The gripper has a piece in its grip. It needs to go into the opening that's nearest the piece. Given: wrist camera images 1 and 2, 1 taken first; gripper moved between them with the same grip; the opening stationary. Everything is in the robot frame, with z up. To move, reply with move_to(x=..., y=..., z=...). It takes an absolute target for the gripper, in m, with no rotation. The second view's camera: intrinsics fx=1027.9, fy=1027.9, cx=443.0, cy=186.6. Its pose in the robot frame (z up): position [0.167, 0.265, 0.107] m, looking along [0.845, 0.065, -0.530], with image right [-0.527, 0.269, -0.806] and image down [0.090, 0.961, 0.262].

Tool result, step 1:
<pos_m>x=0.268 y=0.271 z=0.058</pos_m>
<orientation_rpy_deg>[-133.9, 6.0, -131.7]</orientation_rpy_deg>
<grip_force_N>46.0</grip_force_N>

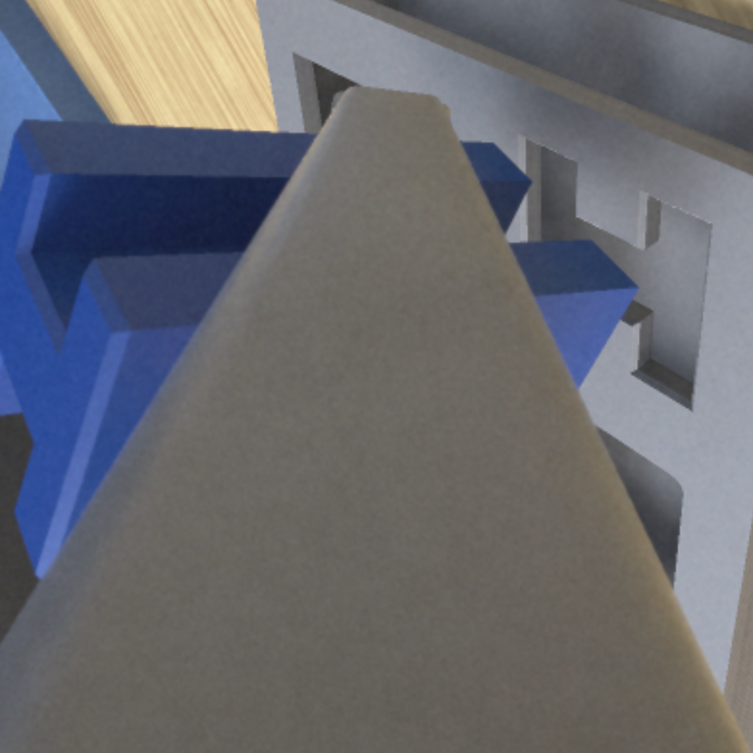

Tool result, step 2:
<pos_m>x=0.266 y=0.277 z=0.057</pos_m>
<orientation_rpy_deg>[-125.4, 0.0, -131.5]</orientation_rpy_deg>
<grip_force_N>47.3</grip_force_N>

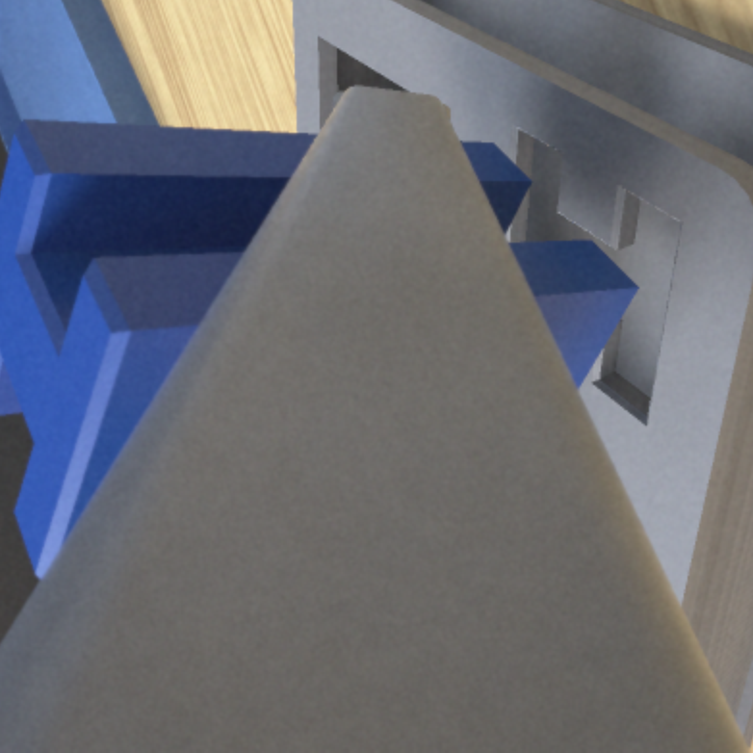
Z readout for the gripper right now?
0.057 m
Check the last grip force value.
47.3 N
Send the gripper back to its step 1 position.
move_to(x=0.268, y=0.271, z=0.058)
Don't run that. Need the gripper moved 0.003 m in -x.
move_to(x=0.263, y=0.277, z=0.057)
